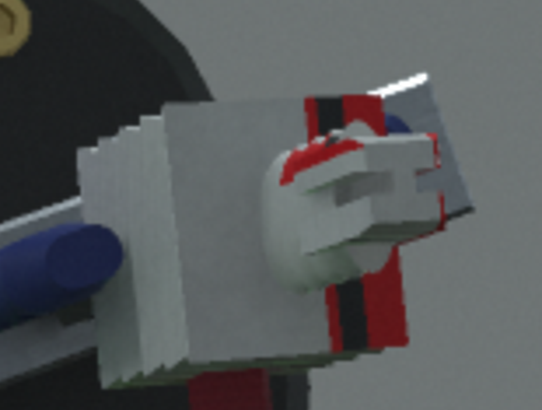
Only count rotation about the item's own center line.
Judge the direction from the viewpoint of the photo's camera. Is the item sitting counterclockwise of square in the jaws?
No
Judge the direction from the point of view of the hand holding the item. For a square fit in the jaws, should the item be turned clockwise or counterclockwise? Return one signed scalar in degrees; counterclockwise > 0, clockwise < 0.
-15.1
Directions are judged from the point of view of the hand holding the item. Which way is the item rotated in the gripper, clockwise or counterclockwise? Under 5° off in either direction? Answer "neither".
Counterclockwise
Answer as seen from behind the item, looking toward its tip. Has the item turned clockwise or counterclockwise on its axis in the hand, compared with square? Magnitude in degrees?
Counterclockwise, 15.1°
